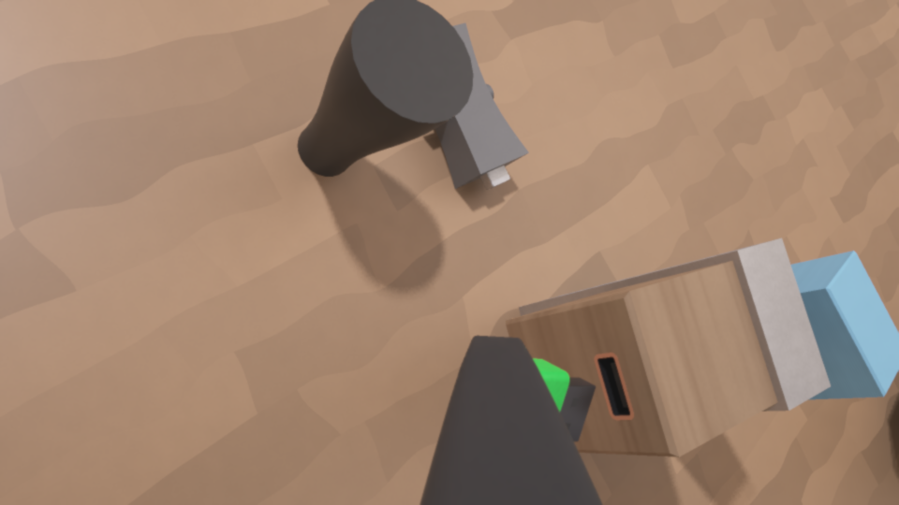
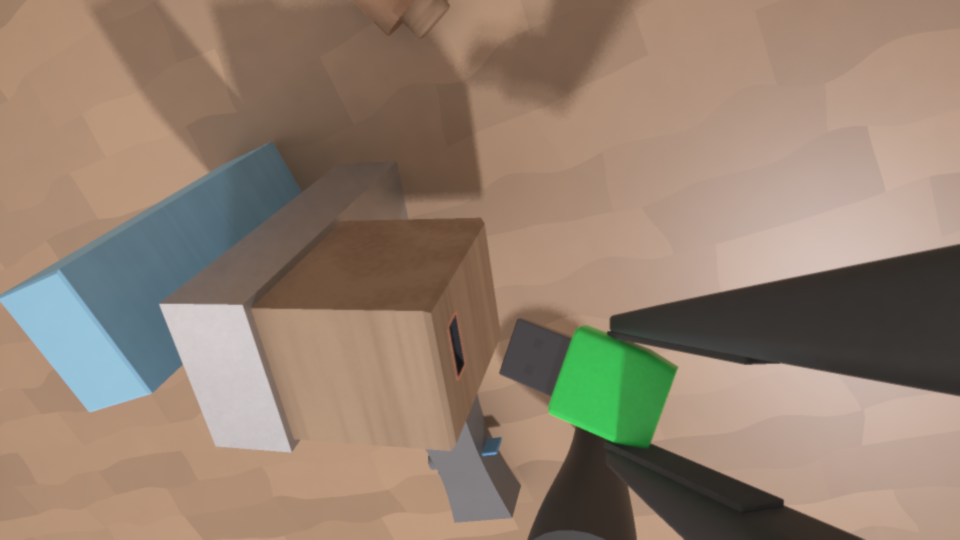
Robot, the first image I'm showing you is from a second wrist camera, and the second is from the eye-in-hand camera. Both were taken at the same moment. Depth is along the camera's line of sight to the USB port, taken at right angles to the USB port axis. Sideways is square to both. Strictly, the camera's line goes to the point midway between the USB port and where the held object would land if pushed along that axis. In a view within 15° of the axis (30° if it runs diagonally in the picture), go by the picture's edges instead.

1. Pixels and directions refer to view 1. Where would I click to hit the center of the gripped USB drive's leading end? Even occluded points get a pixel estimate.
(579, 409)
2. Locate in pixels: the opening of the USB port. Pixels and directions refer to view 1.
(613, 386)
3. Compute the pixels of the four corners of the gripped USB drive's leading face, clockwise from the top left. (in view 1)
(579, 376), (597, 386), (578, 442), (561, 431)
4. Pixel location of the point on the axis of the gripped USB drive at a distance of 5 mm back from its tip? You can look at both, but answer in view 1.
(564, 409)
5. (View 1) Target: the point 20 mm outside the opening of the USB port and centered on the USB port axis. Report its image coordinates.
(545, 414)
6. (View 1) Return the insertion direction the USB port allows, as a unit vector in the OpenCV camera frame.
[0.81, -0.15, 0.57]
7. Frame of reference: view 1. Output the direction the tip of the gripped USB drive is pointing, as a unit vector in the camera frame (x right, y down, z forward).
[0.72, 0.16, 0.68]
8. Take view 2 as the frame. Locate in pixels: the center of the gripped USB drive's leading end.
(511, 345)
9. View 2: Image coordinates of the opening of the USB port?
(456, 345)
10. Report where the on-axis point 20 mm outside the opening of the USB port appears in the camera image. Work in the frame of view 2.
(550, 348)
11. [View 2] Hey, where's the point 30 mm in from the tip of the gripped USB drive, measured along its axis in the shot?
(654, 403)
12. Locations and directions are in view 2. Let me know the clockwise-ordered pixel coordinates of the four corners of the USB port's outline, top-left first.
(455, 313), (464, 363), (457, 377), (448, 327)
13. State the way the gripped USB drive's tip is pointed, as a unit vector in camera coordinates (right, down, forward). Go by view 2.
[-0.89, -0.32, 0.32]
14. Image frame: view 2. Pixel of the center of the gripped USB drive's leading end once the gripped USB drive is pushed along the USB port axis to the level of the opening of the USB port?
(454, 343)
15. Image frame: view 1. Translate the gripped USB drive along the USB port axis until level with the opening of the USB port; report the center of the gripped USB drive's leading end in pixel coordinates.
(619, 392)
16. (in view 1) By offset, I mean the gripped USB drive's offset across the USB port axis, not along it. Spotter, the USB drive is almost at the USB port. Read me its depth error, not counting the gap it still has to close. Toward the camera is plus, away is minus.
+0.8 mm
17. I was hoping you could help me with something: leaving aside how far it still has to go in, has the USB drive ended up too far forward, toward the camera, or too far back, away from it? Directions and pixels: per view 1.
forward
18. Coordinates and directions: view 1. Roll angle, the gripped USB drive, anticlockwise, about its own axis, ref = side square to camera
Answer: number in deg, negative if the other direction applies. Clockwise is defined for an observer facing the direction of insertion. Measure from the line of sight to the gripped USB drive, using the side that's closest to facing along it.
-26.8
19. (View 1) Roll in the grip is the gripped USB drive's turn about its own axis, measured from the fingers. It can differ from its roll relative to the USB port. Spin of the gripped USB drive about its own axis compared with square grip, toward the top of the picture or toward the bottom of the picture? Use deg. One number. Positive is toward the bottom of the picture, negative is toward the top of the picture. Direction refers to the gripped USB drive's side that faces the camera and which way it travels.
1.2
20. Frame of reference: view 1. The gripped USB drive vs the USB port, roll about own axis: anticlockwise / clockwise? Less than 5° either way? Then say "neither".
clockwise
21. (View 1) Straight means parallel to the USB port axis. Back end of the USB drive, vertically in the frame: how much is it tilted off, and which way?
12.0°, up
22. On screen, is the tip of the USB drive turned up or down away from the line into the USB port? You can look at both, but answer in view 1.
down
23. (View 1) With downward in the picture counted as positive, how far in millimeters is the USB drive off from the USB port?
+1.5 mm
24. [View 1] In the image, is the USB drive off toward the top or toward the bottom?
Bottom
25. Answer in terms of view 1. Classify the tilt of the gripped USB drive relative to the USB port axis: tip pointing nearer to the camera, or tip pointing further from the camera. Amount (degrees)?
further, 15.8°
